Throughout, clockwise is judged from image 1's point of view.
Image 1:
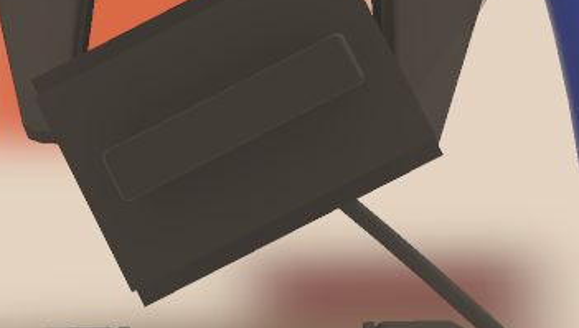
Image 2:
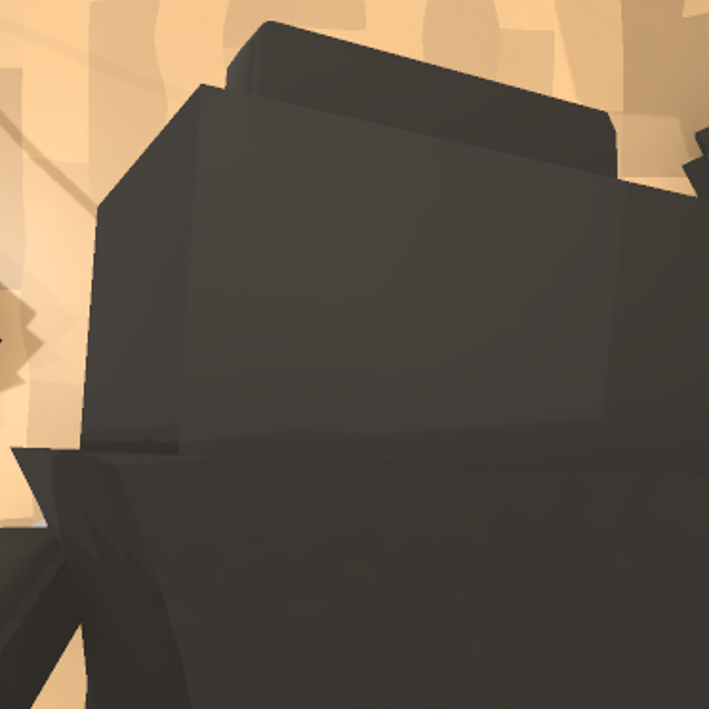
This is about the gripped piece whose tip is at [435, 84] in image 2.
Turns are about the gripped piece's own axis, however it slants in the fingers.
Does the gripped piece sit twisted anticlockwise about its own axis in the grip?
Yes
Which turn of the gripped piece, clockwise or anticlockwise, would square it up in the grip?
Clockwise
